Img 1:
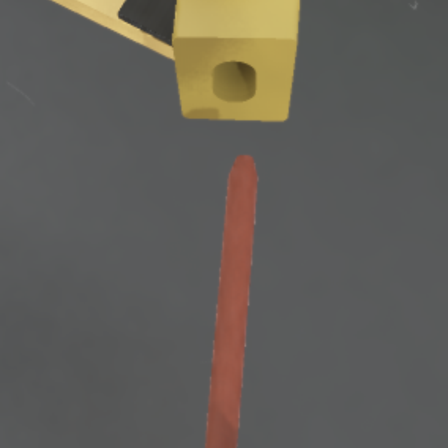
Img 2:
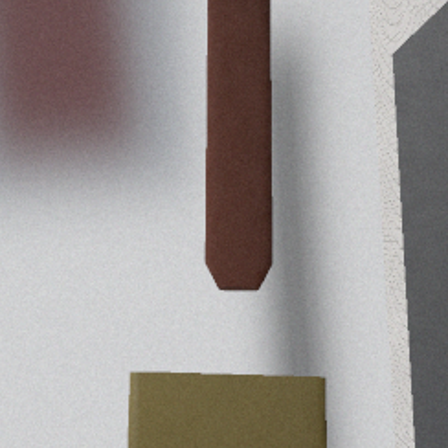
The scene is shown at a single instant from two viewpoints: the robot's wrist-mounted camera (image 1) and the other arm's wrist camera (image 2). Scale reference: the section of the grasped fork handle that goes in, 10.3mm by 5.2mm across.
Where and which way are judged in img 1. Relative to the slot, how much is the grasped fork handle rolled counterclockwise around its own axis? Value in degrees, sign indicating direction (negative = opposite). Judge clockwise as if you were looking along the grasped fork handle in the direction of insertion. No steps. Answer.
0
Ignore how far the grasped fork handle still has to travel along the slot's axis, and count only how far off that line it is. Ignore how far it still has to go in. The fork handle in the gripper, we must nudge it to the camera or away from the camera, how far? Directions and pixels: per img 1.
To the camera, 2.9 mm.
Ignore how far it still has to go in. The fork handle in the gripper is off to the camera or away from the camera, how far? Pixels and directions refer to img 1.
Away from the camera, 2.9 mm.
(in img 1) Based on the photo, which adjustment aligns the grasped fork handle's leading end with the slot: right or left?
left
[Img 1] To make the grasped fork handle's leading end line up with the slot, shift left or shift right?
left
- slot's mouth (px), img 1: (234, 82)
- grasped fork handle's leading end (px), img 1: (244, 162)
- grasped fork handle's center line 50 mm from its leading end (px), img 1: (222, 437)
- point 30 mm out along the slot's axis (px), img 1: (220, 236)
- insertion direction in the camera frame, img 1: [0.11, -0.97, 0.22]
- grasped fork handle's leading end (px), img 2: (238, 288)
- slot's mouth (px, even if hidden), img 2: (220, 381)
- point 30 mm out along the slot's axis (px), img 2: (221, 183)
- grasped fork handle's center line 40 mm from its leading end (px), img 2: (238, 46)
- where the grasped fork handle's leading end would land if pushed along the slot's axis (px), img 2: (238, 384)
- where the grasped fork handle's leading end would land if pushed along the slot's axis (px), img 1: (250, 92)
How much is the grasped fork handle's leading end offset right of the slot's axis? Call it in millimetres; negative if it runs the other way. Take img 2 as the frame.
2.6
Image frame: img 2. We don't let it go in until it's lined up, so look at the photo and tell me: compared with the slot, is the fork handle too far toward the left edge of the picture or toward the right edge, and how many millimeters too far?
Toward the right edge, 2.6 mm
